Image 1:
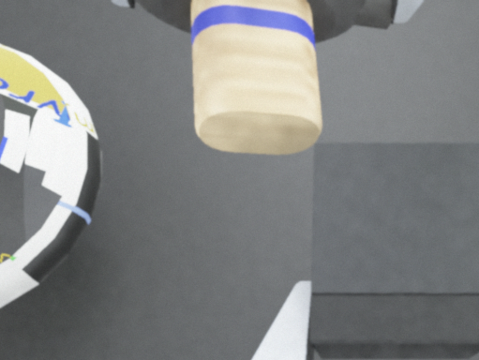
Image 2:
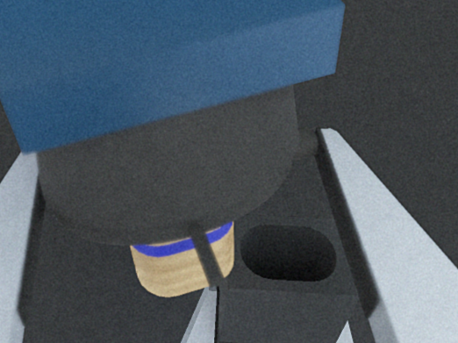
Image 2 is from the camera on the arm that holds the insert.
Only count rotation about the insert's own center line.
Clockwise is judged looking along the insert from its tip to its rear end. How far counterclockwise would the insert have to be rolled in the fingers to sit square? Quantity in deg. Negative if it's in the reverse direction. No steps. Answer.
13.3

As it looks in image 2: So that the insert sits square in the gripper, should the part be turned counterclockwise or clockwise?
clockwise

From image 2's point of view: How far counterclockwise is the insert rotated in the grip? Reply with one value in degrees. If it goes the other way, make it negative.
13.3

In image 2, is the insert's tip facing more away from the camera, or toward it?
away
